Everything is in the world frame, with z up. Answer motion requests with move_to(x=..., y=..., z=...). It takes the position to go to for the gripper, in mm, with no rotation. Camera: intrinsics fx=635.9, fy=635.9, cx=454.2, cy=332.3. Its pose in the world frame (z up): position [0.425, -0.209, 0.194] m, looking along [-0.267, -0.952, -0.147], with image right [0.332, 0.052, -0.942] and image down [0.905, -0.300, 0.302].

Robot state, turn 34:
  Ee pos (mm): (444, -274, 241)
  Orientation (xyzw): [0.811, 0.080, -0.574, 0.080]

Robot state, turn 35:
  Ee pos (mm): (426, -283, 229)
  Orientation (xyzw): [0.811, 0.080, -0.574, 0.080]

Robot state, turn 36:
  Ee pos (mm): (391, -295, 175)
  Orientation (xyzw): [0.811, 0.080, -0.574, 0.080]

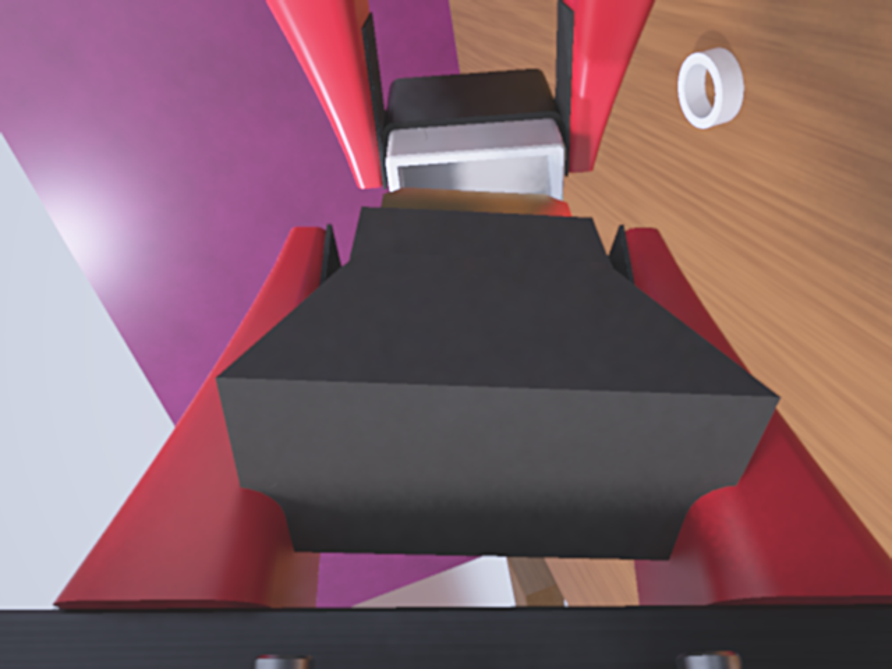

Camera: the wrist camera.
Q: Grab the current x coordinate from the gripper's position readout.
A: 391
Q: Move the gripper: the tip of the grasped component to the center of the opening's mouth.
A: move_to(x=381, y=-306, z=169)
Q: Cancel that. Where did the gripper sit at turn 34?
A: (444, -274, 241)
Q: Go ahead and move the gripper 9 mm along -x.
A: move_to(x=382, y=-295, z=175)
